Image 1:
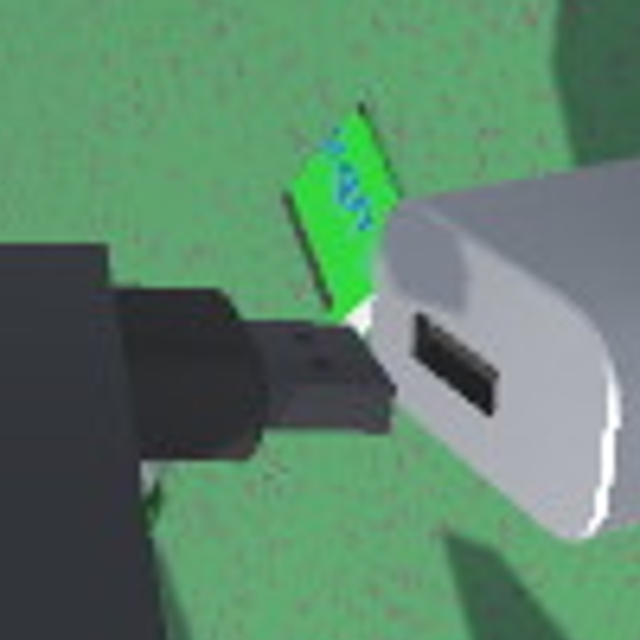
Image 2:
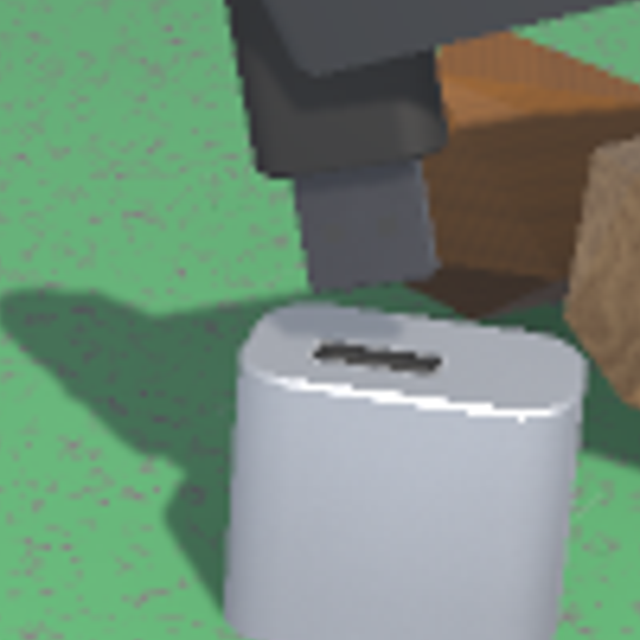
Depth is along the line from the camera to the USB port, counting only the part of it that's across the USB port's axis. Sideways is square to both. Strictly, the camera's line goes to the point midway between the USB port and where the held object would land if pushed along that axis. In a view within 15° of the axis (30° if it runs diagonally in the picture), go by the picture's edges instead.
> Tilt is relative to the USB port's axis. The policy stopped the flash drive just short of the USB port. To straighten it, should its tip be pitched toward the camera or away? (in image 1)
Its tip should be pitched away from the camera.
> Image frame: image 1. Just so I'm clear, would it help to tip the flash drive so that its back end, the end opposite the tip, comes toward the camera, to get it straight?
Yes
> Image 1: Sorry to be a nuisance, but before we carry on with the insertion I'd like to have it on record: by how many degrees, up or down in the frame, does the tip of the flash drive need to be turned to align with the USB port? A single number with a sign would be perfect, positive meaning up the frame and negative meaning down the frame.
+13°
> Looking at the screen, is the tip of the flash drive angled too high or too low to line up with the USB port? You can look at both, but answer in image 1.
Too low
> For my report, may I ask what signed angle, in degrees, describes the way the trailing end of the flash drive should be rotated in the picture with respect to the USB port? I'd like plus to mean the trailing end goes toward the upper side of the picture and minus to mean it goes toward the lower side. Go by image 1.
-13°
